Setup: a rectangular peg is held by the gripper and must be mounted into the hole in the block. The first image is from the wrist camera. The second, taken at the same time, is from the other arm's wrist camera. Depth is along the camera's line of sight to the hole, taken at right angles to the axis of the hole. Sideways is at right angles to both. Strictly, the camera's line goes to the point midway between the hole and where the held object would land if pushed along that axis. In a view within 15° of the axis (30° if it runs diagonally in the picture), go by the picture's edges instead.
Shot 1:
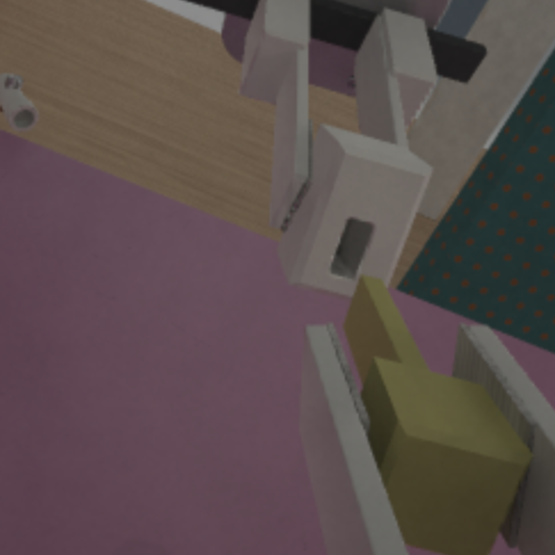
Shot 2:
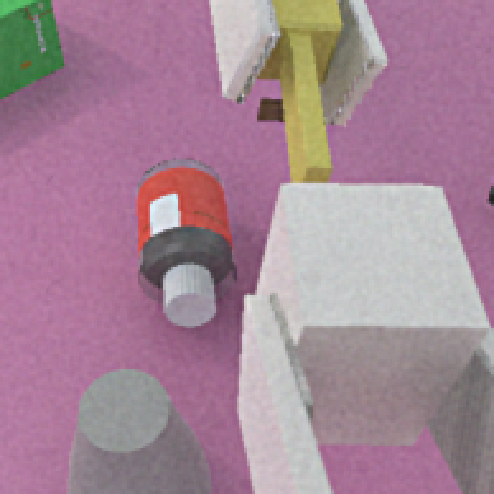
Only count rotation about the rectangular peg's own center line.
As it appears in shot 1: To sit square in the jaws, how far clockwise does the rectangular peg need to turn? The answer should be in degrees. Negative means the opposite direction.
-14.4

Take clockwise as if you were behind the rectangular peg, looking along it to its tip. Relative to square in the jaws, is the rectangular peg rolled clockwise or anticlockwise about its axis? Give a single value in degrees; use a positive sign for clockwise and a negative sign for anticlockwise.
+14.4

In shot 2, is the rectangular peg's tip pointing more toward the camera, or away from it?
Toward

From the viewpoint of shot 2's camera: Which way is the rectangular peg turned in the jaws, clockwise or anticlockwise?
Anticlockwise

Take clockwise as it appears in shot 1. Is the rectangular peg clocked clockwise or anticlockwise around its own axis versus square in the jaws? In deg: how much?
14.4 deg clockwise
